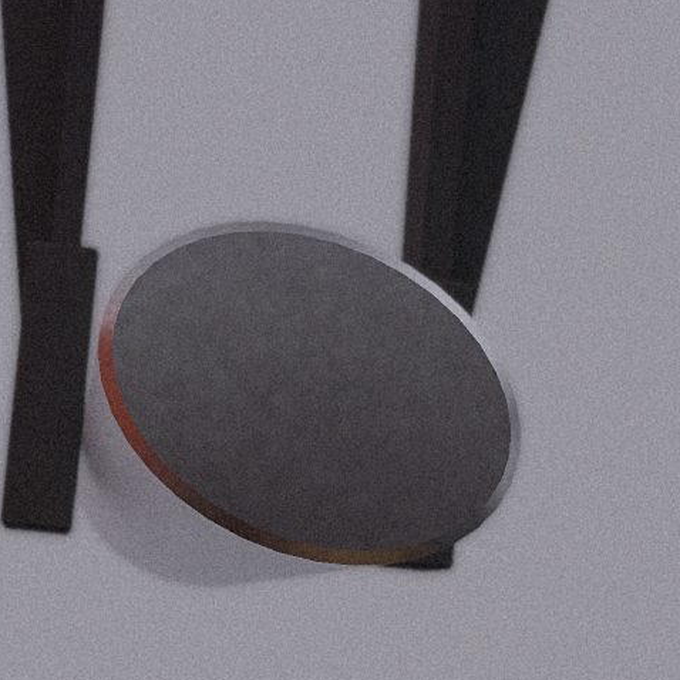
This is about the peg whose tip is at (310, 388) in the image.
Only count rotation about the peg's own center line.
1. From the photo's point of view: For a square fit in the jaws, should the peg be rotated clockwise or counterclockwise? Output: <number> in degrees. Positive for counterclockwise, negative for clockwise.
19

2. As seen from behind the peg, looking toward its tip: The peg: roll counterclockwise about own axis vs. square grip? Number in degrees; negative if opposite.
19

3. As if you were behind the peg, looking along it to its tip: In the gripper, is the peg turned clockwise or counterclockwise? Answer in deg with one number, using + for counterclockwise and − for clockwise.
19
